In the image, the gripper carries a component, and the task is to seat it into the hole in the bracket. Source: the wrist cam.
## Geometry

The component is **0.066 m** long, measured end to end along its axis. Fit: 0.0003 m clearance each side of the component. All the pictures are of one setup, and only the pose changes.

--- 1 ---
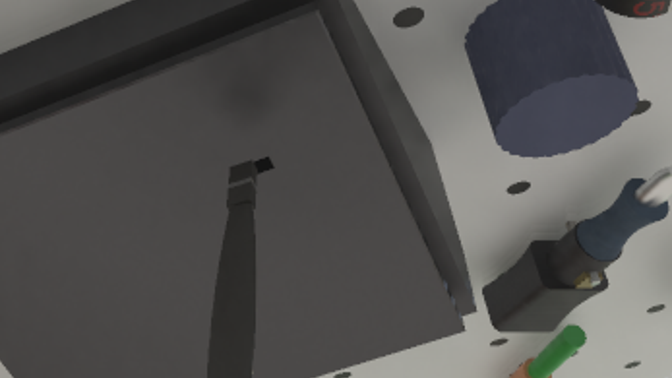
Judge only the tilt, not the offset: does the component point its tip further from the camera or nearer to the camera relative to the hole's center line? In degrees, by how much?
Nearer, 1.7°
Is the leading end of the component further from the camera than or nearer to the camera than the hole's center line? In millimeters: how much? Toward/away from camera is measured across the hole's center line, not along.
Nearer, 5.5 mm
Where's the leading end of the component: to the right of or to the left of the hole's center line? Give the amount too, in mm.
Left, 2.7 mm
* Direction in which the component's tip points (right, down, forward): [0.03, -0.59, 0.81]
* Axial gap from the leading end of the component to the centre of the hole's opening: 8.3 mm

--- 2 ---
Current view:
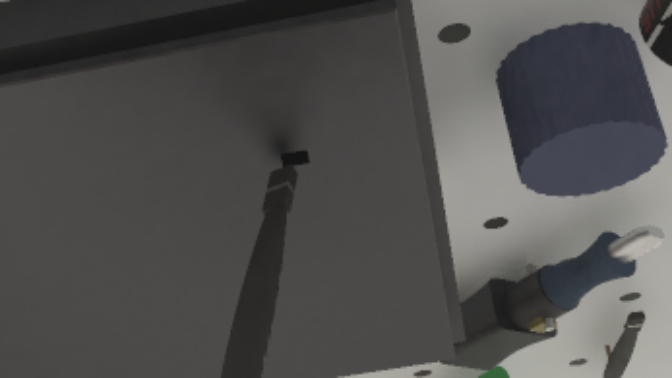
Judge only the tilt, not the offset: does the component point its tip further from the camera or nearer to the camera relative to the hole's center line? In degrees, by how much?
Nearer, 1.1°
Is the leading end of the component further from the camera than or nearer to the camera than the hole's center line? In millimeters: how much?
Further, 0.7 mm
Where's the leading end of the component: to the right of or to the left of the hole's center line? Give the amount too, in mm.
Left, 1.8 mm
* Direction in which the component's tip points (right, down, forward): [0.14, -0.58, 0.81]
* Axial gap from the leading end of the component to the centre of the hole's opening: 2.8 mm

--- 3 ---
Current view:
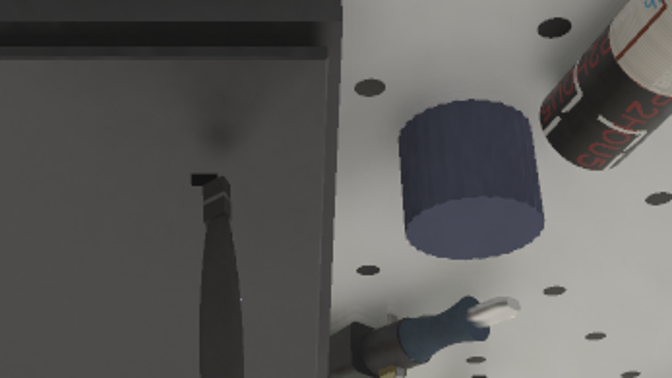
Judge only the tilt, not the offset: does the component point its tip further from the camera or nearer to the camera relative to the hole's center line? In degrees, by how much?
Further, 1.0°
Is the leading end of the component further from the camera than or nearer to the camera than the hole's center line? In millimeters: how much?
Nearer, 3.3 mm
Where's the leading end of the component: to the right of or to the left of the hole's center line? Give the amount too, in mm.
Right, 2.1 mm
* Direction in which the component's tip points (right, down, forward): [-0.05, -0.54, 0.84]
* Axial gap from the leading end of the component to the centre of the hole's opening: 5.8 mm

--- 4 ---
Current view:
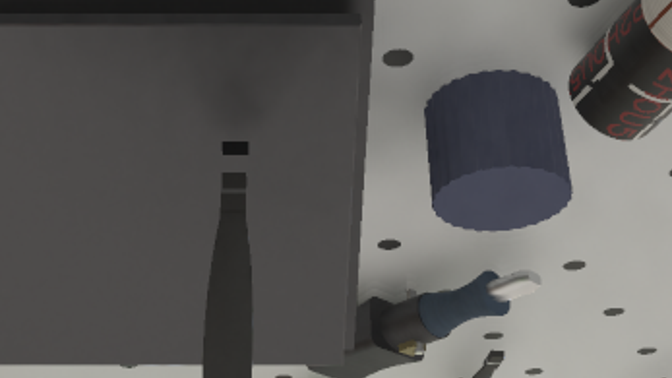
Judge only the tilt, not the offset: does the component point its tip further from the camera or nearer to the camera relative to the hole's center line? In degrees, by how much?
0.0°
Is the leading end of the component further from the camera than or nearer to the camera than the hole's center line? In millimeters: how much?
0.0 mm
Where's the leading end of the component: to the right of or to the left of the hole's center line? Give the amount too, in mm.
0.0 mm
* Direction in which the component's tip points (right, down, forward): [0.00, -0.56, 0.83]
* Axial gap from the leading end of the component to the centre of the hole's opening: 8.5 mm

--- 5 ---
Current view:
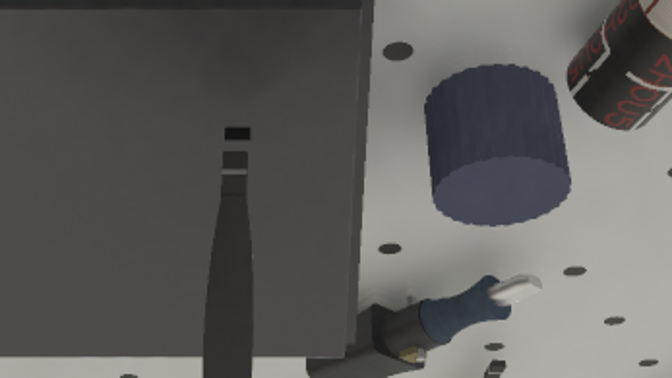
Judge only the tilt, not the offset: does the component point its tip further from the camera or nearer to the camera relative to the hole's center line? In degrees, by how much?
Nearer, 6.6°
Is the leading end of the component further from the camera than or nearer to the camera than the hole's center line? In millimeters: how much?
Nearer, 3.0 mm
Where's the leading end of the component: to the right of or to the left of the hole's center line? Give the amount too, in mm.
Left, 0.2 mm
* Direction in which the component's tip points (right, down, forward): [0.00, -0.62, 0.78]
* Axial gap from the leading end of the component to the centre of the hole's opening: 12.1 mm
